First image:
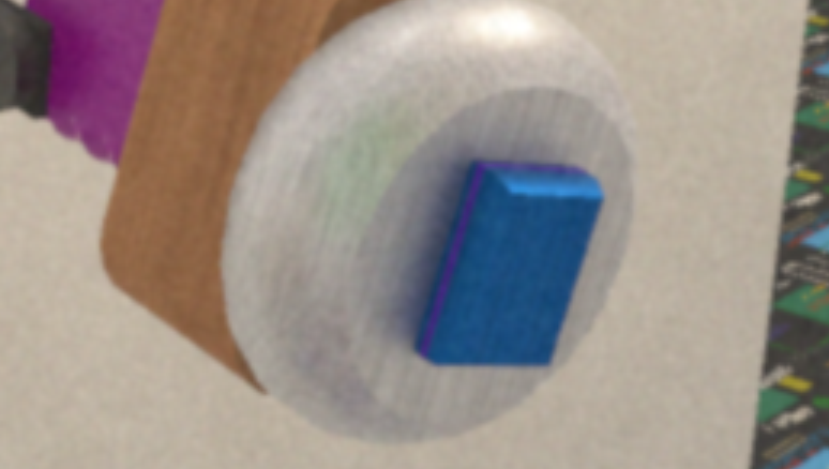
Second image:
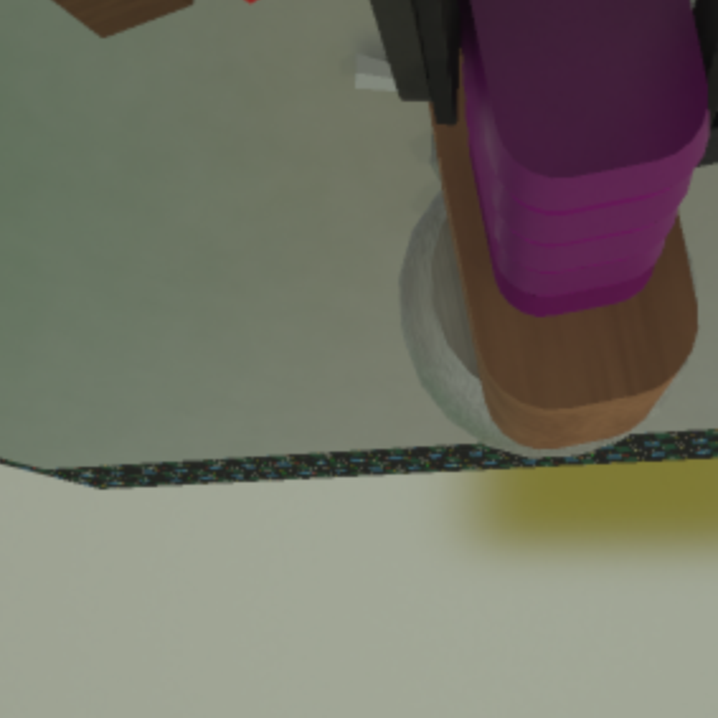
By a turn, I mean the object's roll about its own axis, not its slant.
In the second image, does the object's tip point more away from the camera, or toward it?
away
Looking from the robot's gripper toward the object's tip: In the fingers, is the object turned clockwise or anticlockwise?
anticlockwise
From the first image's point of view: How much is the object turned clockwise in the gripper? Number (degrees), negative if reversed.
+14
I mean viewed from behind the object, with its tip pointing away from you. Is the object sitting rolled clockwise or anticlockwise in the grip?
anticlockwise
